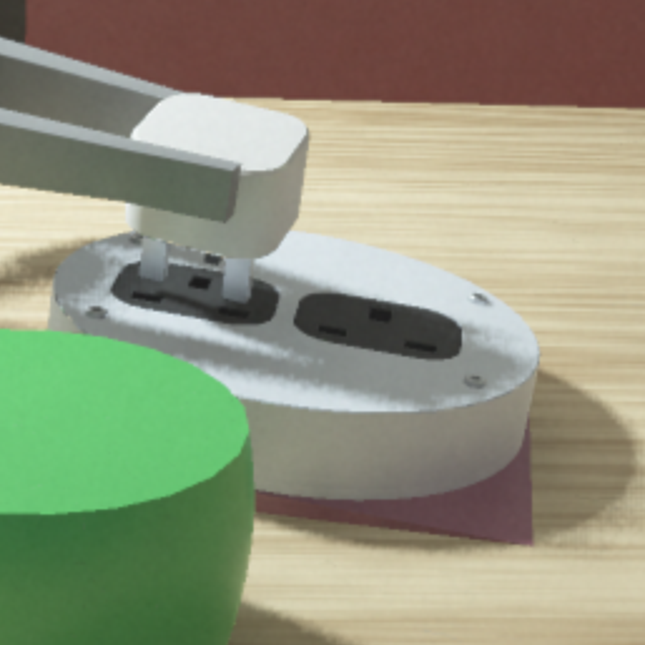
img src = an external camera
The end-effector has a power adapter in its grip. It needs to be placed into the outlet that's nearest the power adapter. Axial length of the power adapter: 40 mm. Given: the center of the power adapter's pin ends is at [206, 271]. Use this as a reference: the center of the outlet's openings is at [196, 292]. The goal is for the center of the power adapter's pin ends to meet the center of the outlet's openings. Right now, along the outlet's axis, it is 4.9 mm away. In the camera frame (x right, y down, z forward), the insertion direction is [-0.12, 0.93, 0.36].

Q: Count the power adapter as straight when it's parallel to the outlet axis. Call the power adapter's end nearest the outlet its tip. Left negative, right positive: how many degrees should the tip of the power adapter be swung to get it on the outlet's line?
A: -2°
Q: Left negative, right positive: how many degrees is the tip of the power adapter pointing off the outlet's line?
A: 2°
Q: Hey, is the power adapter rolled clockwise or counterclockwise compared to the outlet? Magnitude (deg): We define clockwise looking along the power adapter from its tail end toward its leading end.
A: Clockwise, 9°
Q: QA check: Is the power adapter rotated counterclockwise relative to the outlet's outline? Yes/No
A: No
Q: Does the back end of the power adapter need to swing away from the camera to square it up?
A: Yes
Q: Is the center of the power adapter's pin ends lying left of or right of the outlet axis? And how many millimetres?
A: Right, 1.8 mm
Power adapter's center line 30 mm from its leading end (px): [218, 166]
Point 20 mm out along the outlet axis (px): [206, 218]
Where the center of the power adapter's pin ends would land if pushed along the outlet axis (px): [203, 289]
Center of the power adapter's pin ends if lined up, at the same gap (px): [198, 274]
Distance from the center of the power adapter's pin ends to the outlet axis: 3.4 mm
